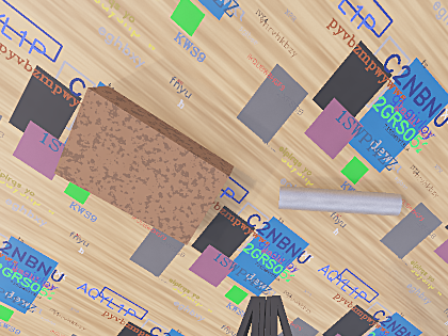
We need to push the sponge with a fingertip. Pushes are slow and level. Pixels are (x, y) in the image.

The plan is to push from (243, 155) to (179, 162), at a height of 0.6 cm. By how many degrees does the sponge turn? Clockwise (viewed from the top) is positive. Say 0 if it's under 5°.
19
